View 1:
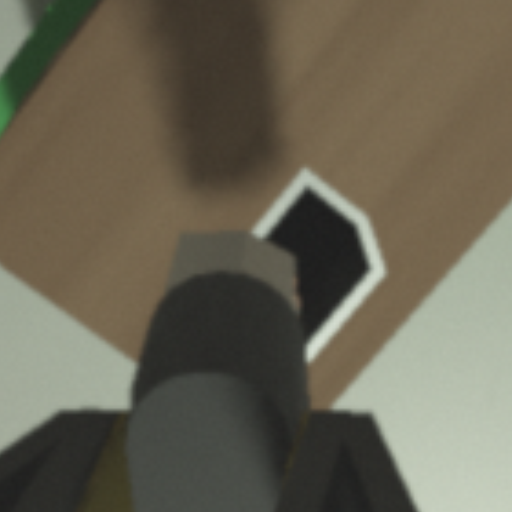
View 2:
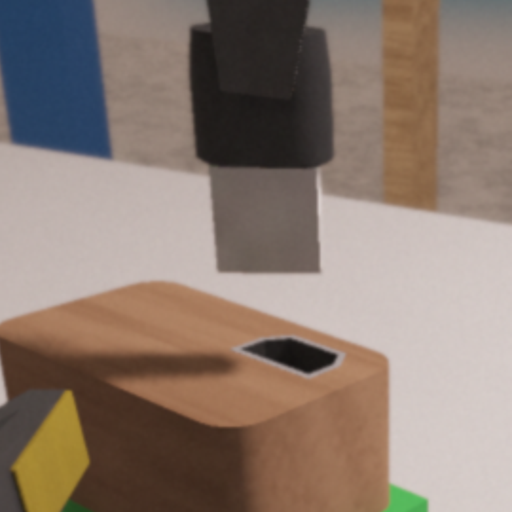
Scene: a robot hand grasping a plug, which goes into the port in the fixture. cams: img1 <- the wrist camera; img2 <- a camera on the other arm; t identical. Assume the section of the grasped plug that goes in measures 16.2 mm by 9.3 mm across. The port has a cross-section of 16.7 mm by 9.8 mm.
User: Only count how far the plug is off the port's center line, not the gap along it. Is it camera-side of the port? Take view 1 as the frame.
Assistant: Yes.

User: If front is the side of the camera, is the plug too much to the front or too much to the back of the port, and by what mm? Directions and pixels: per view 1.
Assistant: Too much to the front, 1.9 mm.

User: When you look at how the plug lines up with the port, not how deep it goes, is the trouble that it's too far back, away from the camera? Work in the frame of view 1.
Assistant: No

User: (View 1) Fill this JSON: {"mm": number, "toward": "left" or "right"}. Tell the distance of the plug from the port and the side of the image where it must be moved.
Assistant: {"mm": 3.8, "toward": "right"}

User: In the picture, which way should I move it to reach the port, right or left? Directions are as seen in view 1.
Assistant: right

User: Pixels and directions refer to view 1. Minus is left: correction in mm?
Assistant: 3.8 mm

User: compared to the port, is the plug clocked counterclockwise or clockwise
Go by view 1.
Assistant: counterclockwise

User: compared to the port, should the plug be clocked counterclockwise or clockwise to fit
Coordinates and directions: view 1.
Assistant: clockwise
